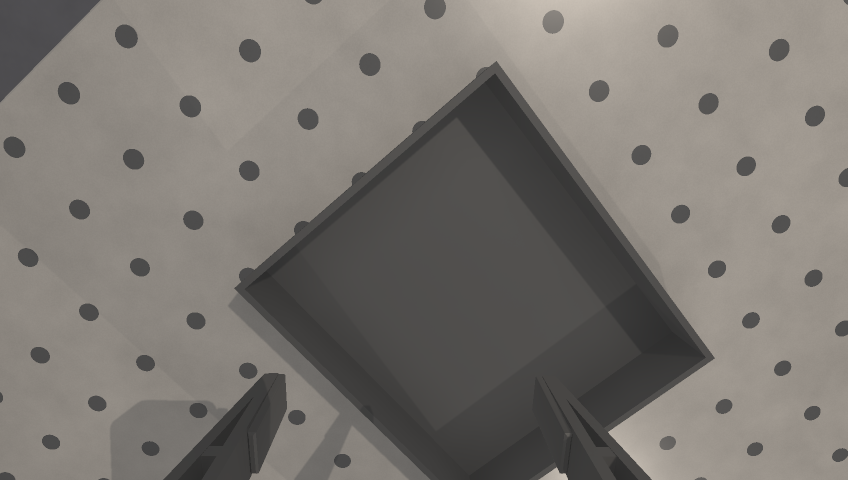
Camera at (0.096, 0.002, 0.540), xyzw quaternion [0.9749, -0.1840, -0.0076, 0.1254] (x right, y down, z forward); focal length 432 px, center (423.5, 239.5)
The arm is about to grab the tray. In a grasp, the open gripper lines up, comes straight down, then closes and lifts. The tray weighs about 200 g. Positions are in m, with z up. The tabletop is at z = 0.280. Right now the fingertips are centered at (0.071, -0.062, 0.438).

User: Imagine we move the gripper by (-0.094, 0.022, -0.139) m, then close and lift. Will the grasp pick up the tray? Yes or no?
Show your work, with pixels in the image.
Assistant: Open fingertips: (188, 272) and (303, 274)
Their height above the table: 0.019 m
Way in: clear.
The fingers overlap it by 0.017 m from their tips.
Width at the pads: 0.010 m
Once gripped, the pads press on it about 20° from head-on.
Weight: about 200 g
Center of mass: (477, 306), 0.134 m horizontally from the middle of where it's gripped
The pads can hold that.
Answer: Yes

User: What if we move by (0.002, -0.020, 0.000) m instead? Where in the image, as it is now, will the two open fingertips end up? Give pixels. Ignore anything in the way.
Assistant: (325, 447) and (562, 448)

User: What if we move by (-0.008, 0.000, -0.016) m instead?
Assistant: (278, 368) and (495, 371)

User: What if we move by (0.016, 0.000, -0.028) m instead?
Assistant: (355, 324) and (555, 327)

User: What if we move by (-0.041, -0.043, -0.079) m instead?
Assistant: (294, 395) and (433, 396)

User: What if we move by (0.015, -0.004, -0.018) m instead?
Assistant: (352, 352) and (565, 354)

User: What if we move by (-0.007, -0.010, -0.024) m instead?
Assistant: (299, 380) and (501, 382)

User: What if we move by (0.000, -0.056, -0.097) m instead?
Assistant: (386, 369) and (514, 370)
